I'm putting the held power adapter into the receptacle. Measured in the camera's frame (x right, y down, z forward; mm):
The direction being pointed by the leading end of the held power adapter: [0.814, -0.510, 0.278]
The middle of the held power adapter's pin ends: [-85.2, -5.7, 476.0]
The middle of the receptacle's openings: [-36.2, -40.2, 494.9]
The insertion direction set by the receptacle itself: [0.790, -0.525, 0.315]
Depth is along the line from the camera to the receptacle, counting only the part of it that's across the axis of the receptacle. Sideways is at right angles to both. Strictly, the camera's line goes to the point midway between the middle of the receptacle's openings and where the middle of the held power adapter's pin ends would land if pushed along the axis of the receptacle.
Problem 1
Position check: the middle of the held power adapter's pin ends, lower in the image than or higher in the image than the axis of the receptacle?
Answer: Lower
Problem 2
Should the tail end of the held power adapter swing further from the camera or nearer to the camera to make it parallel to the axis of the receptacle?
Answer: Nearer
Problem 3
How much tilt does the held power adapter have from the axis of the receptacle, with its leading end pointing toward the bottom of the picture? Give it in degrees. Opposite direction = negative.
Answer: 1
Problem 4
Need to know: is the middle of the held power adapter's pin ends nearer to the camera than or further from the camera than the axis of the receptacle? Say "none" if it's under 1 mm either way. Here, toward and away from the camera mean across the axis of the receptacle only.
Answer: none
